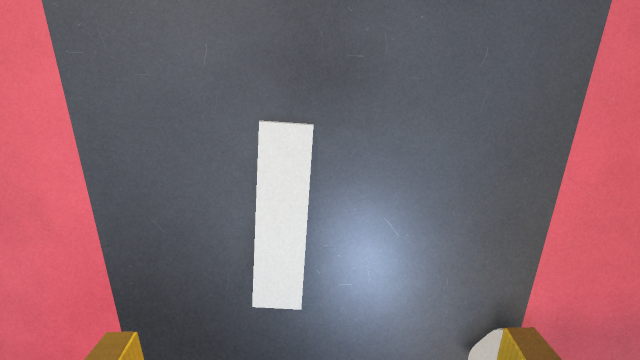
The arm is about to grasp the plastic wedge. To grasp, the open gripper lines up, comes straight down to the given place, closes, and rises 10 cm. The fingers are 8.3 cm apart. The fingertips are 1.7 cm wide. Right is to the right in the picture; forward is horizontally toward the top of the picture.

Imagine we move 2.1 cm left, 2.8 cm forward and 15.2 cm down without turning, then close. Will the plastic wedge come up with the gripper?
No.

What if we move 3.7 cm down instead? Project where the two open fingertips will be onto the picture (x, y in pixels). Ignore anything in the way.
(191, 267) and (448, 264)
